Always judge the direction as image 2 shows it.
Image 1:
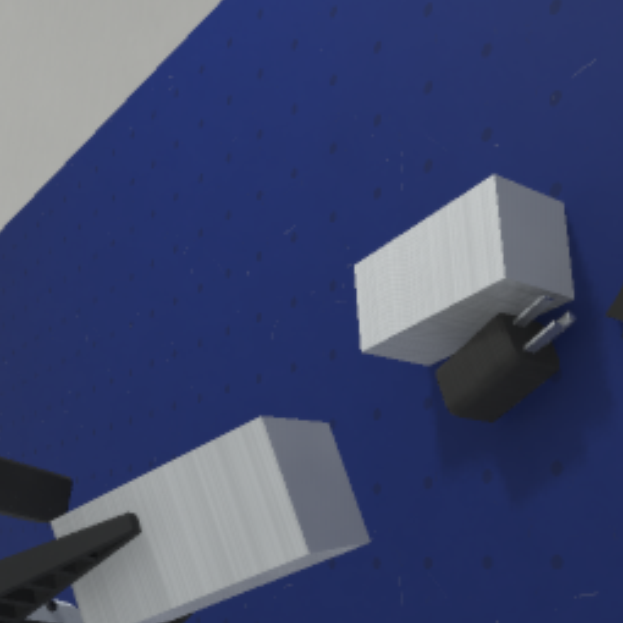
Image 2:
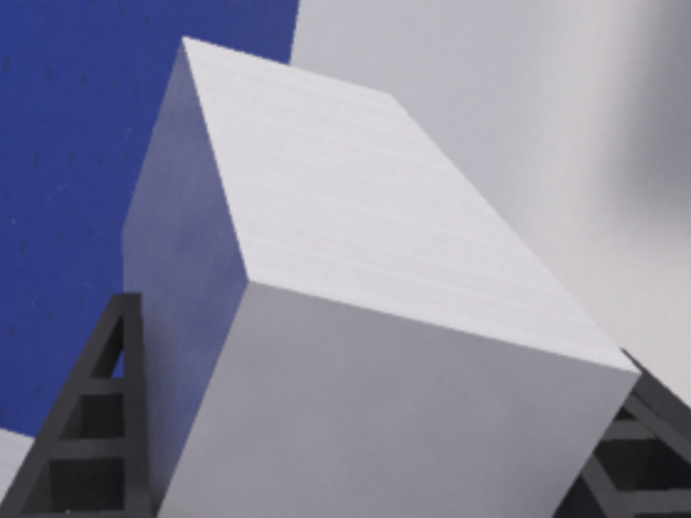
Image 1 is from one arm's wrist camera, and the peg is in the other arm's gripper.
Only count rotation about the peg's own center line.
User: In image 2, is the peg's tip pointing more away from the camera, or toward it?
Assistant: away

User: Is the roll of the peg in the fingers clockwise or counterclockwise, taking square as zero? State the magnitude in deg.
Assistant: 17 degrees clockwise
